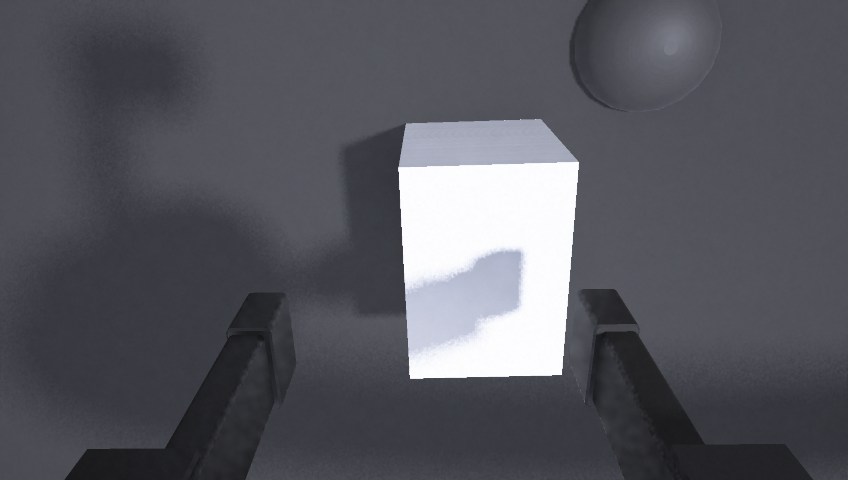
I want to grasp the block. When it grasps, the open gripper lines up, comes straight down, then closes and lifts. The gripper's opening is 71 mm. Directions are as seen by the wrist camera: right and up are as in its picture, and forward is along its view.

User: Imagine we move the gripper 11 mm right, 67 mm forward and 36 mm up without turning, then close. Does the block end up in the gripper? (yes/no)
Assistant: yes

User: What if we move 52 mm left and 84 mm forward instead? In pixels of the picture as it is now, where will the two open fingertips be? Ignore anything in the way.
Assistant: (212, 296) and (387, 295)

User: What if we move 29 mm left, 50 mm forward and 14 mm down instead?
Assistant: (243, 347) and (449, 346)

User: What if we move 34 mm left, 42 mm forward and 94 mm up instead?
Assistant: (220, 26) and (435, 23)

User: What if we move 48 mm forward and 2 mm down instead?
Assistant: (325, 312) and (534, 310)

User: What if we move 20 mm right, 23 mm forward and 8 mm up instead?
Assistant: (377, 290) and (618, 288)

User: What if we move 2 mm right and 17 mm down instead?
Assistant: (300, 397) and (580, 395)
